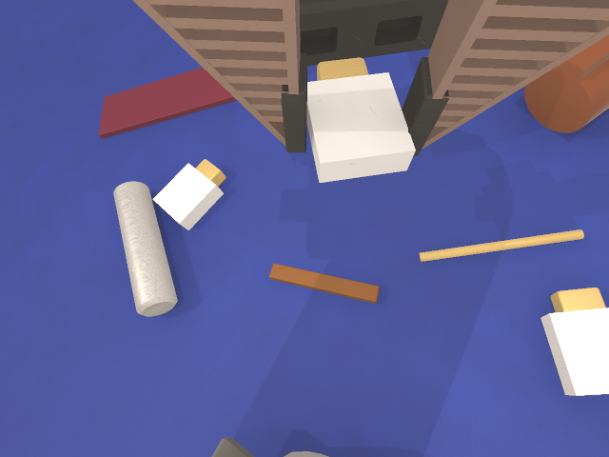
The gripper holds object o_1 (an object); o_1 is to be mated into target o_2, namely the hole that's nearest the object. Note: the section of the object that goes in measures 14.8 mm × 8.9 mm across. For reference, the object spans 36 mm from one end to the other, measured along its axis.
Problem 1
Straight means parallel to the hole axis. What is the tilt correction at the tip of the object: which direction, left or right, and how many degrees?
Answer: Left, 1.6°
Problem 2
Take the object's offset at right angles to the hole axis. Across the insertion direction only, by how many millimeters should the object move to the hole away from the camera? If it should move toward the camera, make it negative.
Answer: -1.8 mm
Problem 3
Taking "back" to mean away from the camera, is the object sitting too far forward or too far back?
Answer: too far back
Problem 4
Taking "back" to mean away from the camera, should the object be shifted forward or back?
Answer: forward
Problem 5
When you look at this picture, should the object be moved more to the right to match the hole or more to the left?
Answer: left
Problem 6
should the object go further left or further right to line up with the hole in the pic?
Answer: further left
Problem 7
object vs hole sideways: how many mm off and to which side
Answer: 5.0 mm, right
